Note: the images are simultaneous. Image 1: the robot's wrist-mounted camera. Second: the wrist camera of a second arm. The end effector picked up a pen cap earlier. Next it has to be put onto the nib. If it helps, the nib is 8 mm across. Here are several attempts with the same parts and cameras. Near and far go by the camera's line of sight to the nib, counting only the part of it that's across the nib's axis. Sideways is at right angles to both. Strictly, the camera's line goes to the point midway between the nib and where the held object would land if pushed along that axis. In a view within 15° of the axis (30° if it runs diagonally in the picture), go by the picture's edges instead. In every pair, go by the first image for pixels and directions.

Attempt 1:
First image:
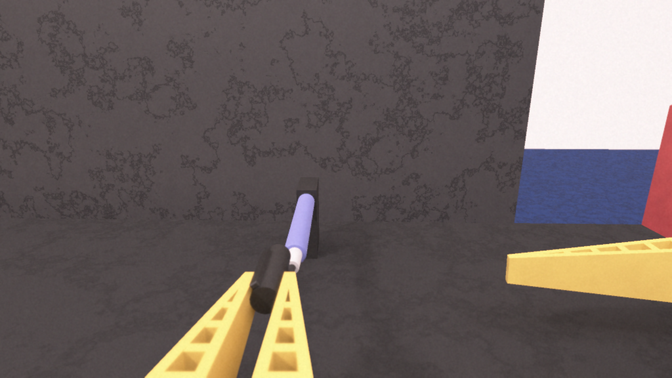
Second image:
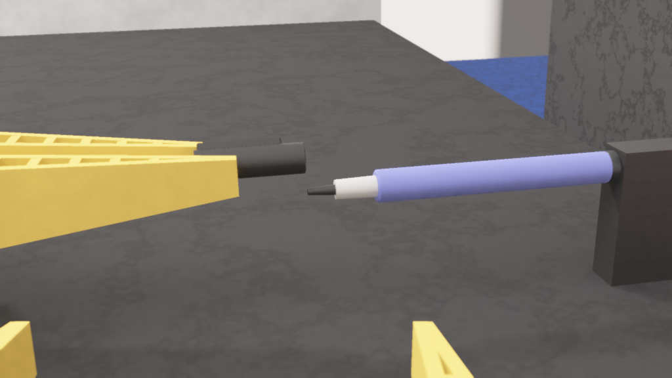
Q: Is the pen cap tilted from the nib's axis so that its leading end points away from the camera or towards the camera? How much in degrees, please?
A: 0 degrees
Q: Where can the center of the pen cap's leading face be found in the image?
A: x=278, y=255
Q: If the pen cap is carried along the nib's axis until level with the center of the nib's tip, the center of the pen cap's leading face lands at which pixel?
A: x=278, y=255

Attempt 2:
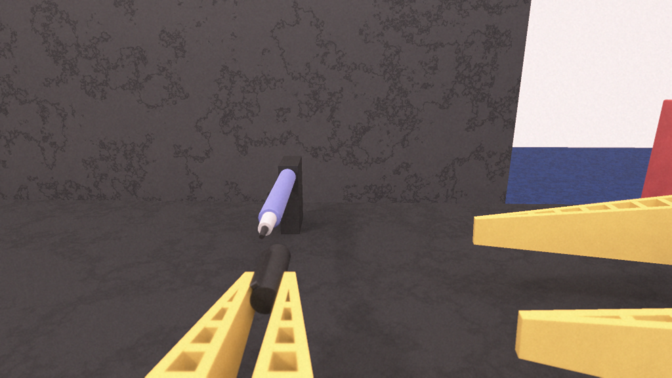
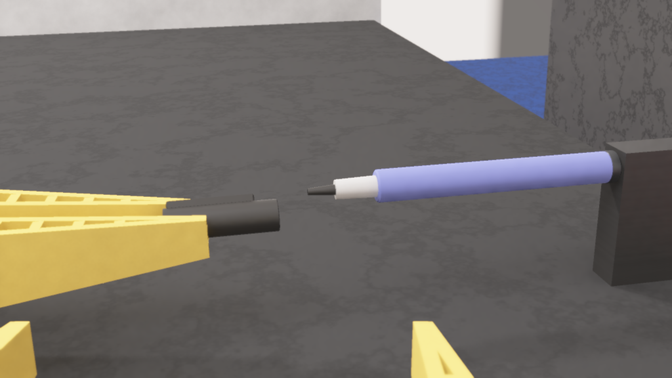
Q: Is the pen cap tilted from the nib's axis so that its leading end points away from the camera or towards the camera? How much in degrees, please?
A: 0 degrees
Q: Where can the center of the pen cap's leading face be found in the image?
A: x=278, y=255
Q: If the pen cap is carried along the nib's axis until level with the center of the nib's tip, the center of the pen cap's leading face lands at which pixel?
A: x=281, y=244

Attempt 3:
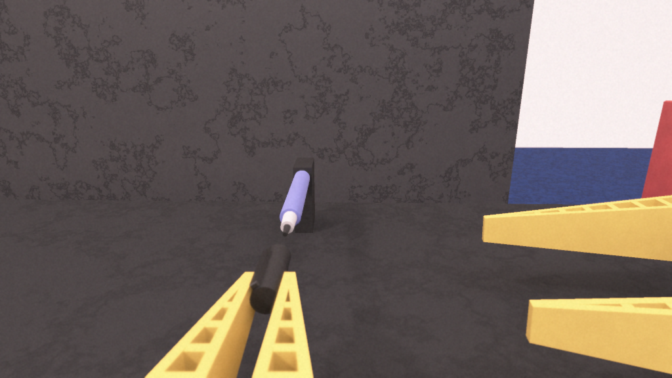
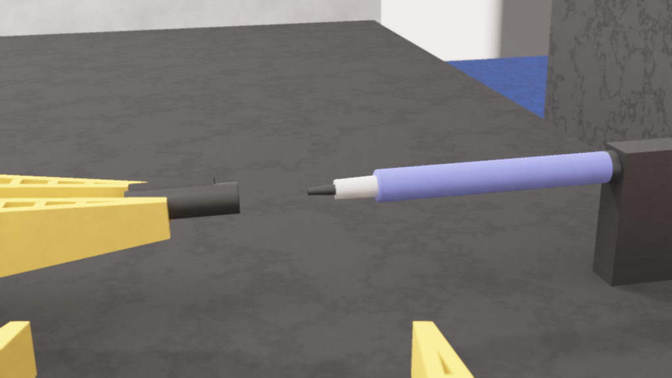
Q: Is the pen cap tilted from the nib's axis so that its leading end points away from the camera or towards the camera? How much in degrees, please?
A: 0 degrees
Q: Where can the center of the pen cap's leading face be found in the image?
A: x=278, y=255
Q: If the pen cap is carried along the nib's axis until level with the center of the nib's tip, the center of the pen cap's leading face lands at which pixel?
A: x=284, y=234

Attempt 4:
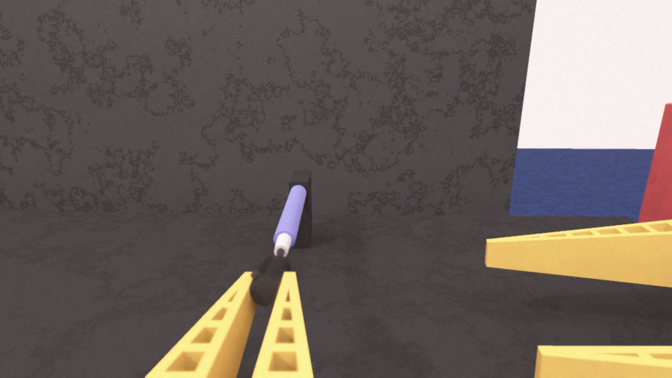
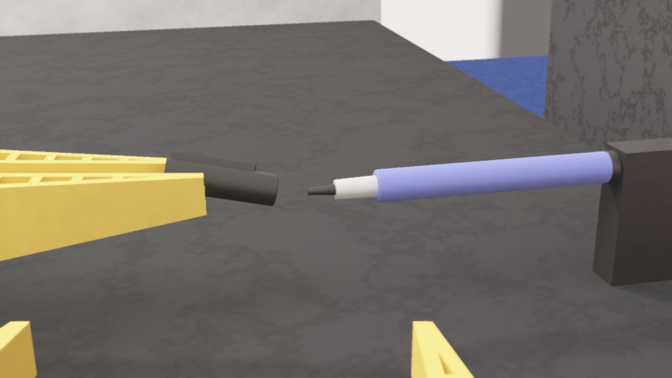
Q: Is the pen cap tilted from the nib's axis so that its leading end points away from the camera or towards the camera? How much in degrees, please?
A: 14 degrees away
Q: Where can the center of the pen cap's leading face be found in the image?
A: x=278, y=267
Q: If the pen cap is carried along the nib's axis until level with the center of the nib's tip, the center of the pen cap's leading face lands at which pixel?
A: x=281, y=256

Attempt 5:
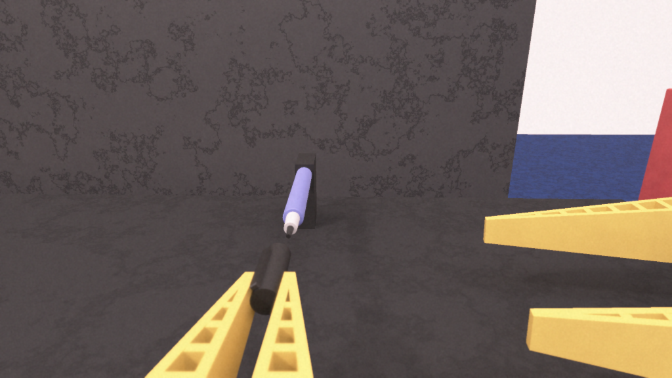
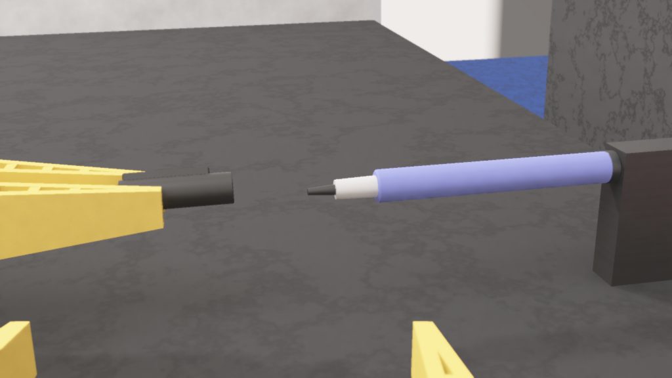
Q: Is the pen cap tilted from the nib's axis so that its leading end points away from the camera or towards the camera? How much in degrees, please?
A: 0 degrees
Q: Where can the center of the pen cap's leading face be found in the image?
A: x=278, y=253
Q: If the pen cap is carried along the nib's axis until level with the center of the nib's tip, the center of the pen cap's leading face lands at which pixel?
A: x=285, y=230
